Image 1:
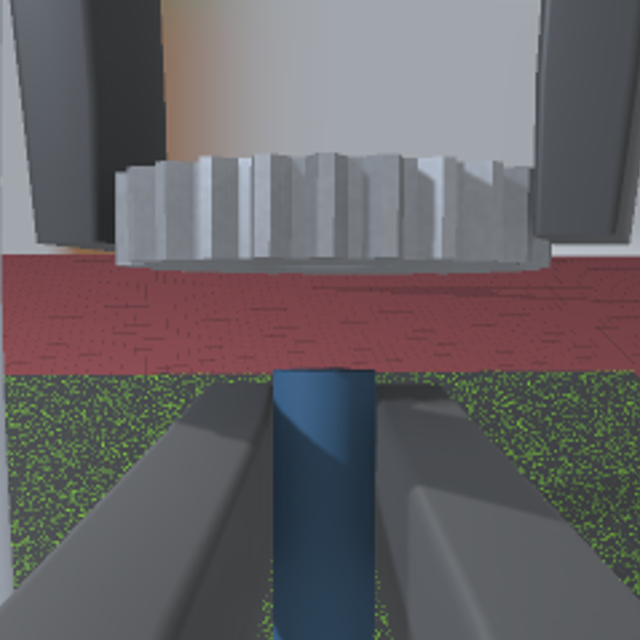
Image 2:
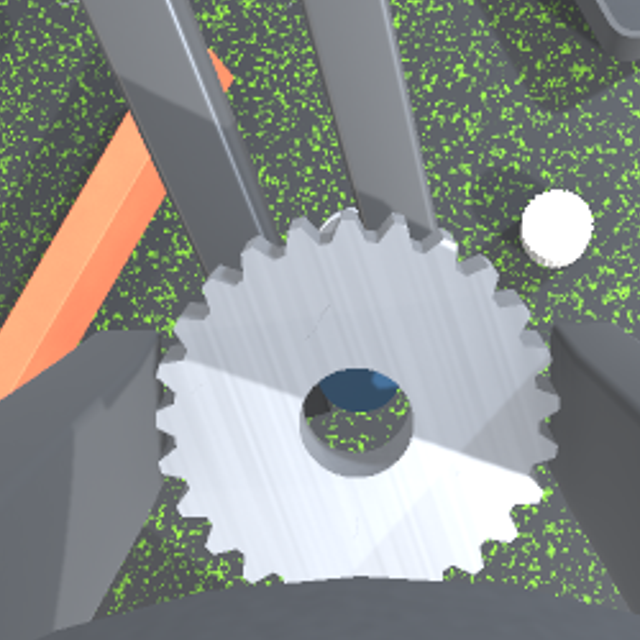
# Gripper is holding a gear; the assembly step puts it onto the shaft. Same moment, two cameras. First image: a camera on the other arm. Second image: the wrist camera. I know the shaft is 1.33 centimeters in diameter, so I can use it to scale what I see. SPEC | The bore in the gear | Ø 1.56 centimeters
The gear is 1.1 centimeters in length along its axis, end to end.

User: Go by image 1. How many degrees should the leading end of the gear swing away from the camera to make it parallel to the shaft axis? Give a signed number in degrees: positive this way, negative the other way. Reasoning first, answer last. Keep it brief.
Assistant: If it were straight, the gear would be seen about 92° from end-on
It's seen about 92° from end-on
Its rear end leans 92 - 92 = 0°
So: 0

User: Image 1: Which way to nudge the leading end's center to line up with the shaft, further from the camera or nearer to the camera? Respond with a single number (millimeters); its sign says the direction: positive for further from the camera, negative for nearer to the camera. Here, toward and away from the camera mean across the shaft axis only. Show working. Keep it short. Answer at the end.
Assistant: Image 1: leading end at (332, 267), shaft at (325, 370)
Image 2: leading end at (356, 401), shaft at (359, 371)
Let g be the gap along the axis, d the offset away from image 1's camera, and s the offset to the right in image 1
s ≈ 0.9 mm
In image 1 it looks 13.3 mm out along the axis: 1.0 g + 0.04 d = 13.3
In image 2 it looks 4.3 mm out along the axis: 0.25 g + 0.93 d + 0.28 s = 4.3
Solving: g = 13.3 mm, d = 0.8 mm
So: -0.8
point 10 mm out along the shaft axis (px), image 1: (325, 292)
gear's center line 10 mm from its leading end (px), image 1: (332, 188)
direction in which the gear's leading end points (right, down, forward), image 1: [-0.01, 1.00, 0.10]
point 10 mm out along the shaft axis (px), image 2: (360, 388)
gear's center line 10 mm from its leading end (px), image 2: (356, 421)
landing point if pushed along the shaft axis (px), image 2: (356, 377)
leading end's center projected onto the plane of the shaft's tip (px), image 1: (331, 370)
